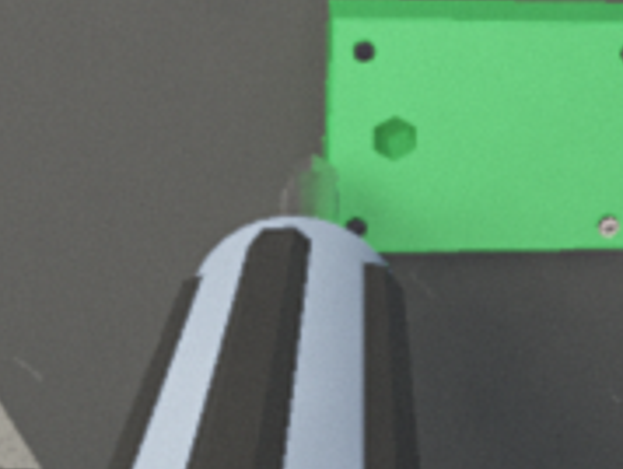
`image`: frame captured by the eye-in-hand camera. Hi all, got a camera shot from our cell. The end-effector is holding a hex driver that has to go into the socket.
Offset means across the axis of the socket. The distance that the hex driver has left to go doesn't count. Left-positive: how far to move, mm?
-15 mm
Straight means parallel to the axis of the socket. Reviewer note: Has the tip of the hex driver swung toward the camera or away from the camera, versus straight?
The tip has swung 10° away from the camera.
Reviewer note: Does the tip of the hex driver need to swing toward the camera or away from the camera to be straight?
The tip needs to swing 10° toward the camera.
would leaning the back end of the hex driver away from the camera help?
yes
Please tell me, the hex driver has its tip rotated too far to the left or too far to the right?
Too far to the right.
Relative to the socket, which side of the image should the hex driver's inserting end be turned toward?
Left
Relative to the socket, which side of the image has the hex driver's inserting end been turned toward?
Right
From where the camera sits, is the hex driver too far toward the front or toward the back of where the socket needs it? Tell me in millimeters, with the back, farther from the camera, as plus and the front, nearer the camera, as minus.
-6 mm
